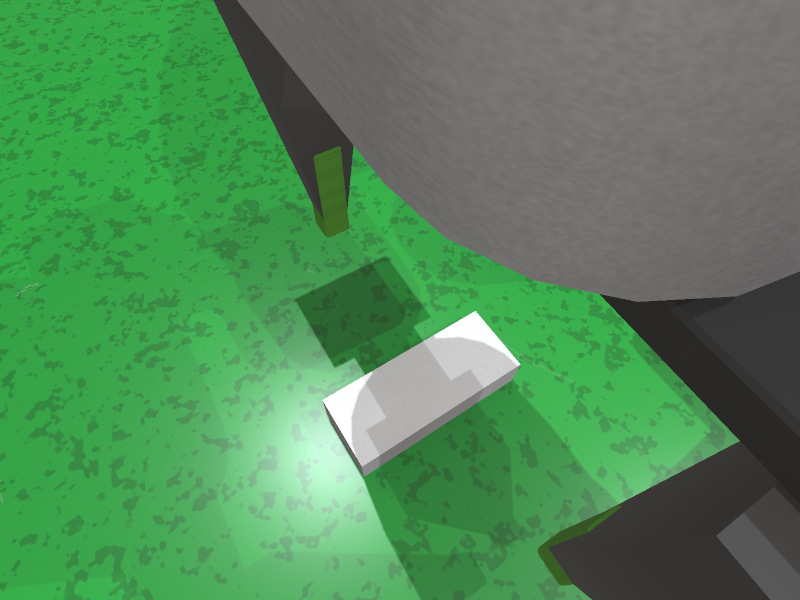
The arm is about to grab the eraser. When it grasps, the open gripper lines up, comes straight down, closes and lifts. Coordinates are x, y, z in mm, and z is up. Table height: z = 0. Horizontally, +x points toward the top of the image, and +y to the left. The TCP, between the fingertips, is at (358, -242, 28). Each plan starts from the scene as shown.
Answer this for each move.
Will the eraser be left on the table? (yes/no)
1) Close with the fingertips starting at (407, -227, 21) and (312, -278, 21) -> yes
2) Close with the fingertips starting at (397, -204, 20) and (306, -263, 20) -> yes
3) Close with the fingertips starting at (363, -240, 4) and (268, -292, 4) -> yes
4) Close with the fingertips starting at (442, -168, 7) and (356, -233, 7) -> yes
